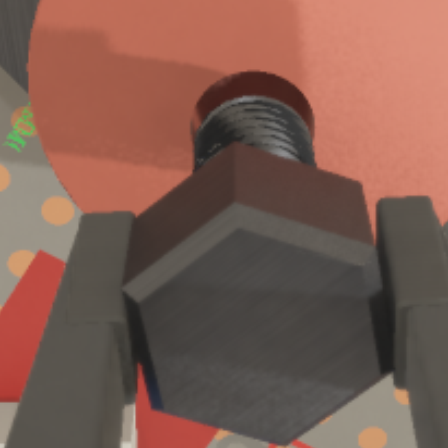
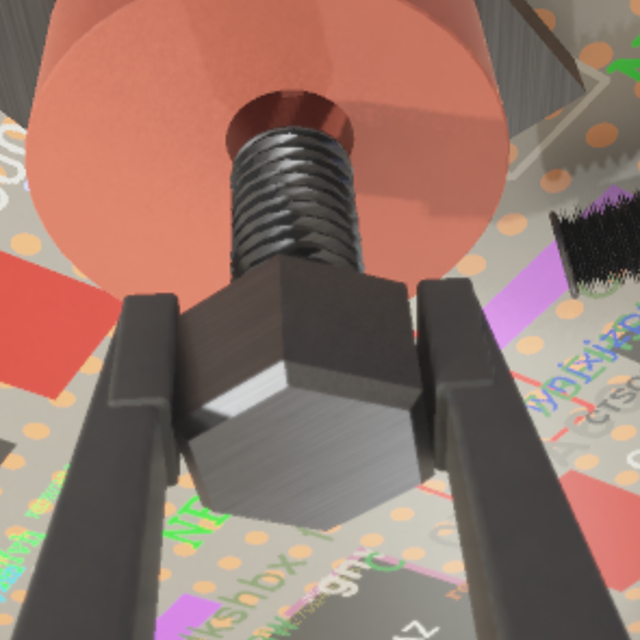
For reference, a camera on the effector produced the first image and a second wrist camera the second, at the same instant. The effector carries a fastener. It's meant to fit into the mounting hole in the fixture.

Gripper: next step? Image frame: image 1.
It's lined up and straight, so slide it straight in.
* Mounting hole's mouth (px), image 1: [252, 128]
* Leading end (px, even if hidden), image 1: [253, 147]
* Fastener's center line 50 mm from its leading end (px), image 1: [260, 311]
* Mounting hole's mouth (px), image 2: [290, 140]
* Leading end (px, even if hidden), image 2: [291, 169]
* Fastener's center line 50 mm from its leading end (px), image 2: [305, 423]
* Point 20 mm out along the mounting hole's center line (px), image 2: [294, 224]
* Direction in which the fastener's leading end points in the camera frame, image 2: [-0.05, -0.65, 0.76]
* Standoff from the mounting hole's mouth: 7.3 mm
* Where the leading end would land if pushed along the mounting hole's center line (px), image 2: [290, 140]
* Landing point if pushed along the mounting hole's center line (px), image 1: [252, 129]
